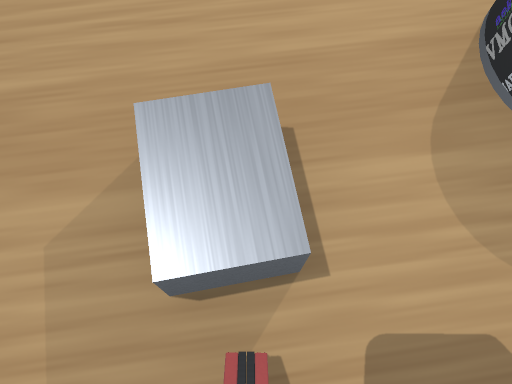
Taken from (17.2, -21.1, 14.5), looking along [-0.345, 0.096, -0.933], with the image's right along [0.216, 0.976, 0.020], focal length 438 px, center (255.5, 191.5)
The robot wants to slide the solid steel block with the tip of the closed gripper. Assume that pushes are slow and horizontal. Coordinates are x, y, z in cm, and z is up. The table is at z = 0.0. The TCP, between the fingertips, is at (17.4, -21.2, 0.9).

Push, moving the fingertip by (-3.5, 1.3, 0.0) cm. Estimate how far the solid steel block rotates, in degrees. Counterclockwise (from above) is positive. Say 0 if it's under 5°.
10

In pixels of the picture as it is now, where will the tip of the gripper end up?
(261, 241)
